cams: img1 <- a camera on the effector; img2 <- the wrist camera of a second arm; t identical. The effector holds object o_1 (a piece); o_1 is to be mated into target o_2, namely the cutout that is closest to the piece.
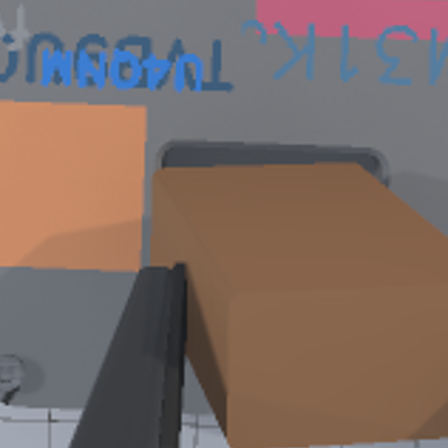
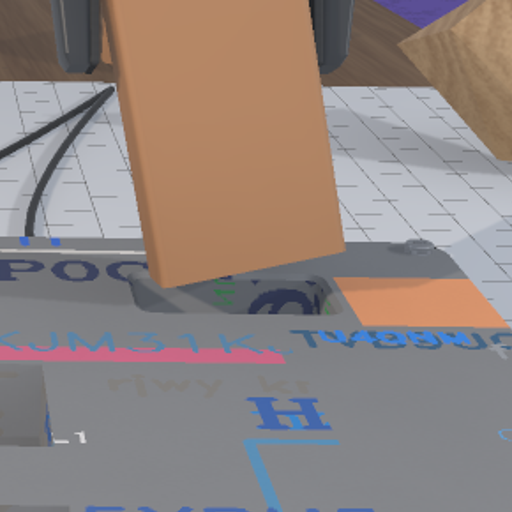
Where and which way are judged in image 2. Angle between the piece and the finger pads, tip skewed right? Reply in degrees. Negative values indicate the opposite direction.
12

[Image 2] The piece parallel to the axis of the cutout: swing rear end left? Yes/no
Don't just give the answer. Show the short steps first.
Tip at [245, 263]
30 mm back along its center line: [218, 96]
If it were straight, that would be at [260, 97]
The difference has a component of 42.1 px left
At about 5.76 px/mm, that's 42.1 / 5.76 = 7.3 mm
Its rear end leans asin(7.3 / 30) = 14° that way, so its tip points right
Final answer: No

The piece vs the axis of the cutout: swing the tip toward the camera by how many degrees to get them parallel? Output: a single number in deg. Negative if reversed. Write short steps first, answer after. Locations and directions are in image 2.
If it were straight, the piece would be seen about 72° from end-on
It's seen about 81° from end-on
Its rear end leans 81 - 72 = 9° away from the camera, so its tip points toward the camera
Final answer: -9

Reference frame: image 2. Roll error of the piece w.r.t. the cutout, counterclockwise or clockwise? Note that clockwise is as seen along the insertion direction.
Counterclockwise
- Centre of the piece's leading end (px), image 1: [257, 224]
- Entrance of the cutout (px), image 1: [270, 215]
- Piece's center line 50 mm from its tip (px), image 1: [345, 334]
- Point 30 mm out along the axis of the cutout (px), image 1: [273, 231]
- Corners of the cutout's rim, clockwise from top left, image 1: [161, 145], [383, 154], [379, 286], [156, 277]
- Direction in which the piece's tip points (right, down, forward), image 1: [-0.19, -0.18, 0.97]
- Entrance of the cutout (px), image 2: [233, 292]
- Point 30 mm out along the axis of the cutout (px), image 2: [247, 128]
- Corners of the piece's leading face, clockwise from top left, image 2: [148, 275], [323, 239], [347, 251], [163, 289]
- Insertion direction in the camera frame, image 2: [-0.03, 0.91, 0.42]
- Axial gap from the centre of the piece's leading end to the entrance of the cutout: 5.2 mm
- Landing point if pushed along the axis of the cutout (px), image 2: [243, 290]
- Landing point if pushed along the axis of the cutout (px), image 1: [257, 222]
